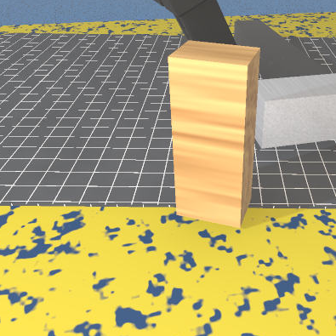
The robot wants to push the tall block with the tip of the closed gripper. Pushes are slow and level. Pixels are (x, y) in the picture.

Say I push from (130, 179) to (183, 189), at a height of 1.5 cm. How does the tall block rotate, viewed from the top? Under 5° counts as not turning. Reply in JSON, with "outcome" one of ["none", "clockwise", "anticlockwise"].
{"outcome": "anticlockwise"}
